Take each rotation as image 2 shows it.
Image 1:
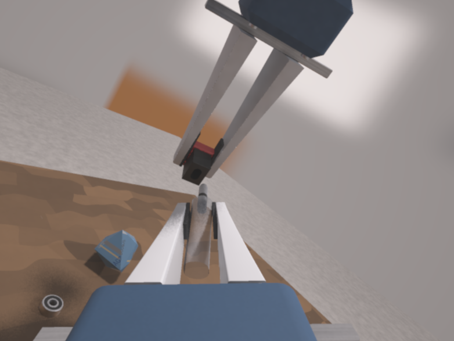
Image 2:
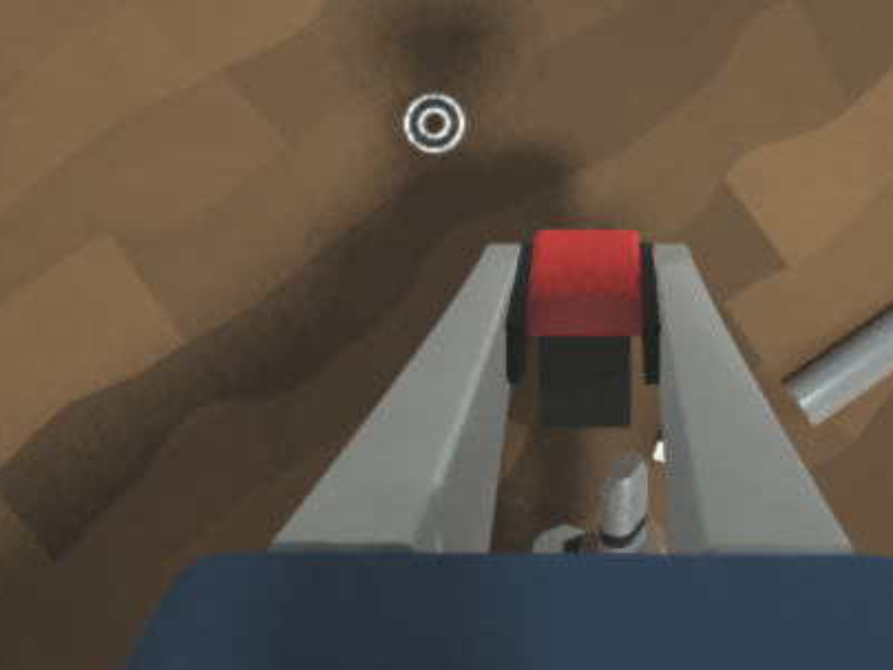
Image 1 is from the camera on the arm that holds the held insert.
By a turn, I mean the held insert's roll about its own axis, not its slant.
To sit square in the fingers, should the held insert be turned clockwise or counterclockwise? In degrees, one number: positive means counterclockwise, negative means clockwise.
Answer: 0
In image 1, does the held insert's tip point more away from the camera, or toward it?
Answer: Away
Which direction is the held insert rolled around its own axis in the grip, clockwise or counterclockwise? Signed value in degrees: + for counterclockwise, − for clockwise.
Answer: 0
